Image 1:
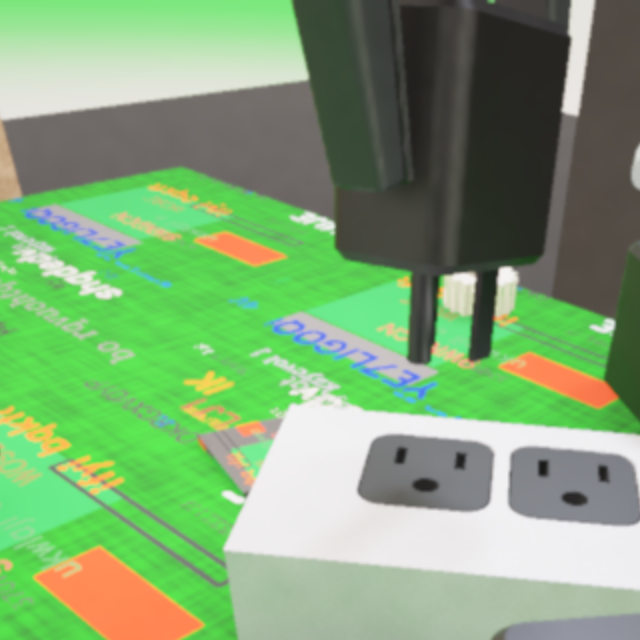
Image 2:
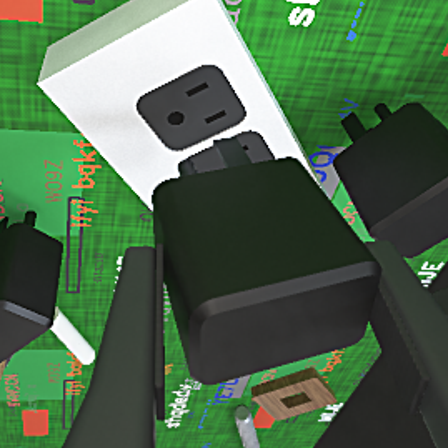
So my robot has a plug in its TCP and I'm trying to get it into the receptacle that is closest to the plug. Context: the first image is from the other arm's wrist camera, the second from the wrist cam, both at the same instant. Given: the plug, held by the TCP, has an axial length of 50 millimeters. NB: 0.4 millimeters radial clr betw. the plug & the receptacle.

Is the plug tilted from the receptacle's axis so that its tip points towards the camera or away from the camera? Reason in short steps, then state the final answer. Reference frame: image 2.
If it were straight, the plug would be seen about 45° from end-on
It's seen about 43° from end-on
Its rear end leans 45 - 43 = 2° towards the camera, so its tip points away from the camera
Answer: away
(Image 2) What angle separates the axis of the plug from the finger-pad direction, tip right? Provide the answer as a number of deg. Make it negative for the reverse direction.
-13
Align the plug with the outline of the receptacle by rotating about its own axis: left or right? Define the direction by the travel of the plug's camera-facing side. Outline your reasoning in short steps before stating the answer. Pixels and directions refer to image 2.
Across its tip, its midline runs from (176, 166) to (233, 156)
Matched to the receptacle, that would run from (180, 177) to (230, 145)
So it's rolled about 29° right
Answer: left
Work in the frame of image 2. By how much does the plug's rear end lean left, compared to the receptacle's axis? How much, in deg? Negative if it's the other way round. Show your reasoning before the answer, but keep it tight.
Tip at (205, 161)
50 mm back along its center line: (289, 331)
If it were straight, that would be at (243, 351)
The difference has a component of 49.0 px right
At about 5.46 px/mm, that's 49.0 / 5.46 = 9.0 mm
Its rear end leans asin(9.0 / 50) = 10° that way, so its tip points left
Answer: -10
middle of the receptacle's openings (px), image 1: (428, 470)
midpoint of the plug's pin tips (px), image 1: (436, 358)
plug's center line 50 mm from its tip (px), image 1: (460, 10)
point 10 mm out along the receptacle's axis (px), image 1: (430, 424)
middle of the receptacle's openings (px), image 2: (192, 110)
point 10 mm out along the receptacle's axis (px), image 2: (196, 131)
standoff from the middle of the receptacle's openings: 22.8 mm
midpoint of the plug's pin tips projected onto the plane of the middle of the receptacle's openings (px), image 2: (195, 110)
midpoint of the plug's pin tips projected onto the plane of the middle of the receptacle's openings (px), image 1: (430, 468)
